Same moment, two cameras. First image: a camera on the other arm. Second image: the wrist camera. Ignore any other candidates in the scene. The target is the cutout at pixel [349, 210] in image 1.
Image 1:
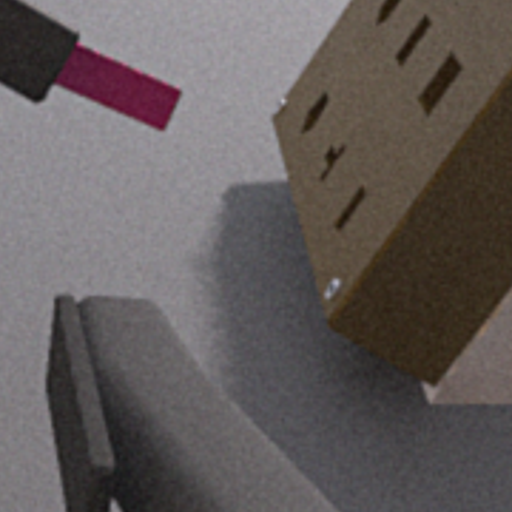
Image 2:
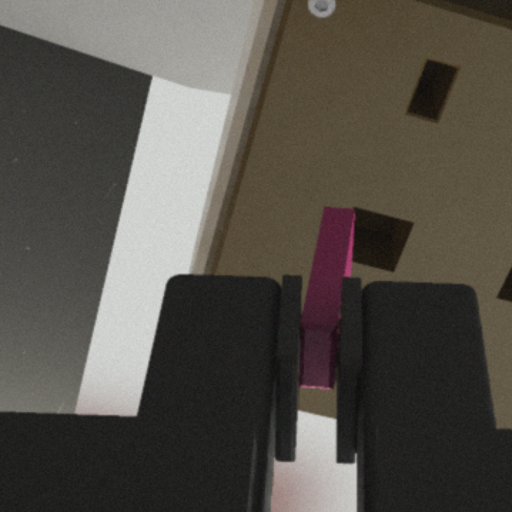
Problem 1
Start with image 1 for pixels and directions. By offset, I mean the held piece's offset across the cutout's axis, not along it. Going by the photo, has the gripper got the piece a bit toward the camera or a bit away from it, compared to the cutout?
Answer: A bit toward the camera, 15.4 mm.
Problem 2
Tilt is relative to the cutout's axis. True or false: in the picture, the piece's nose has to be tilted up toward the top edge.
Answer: False
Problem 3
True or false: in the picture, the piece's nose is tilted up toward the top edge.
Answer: True
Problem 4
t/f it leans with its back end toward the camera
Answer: true
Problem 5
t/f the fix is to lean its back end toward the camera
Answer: false
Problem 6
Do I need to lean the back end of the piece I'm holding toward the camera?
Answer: No.
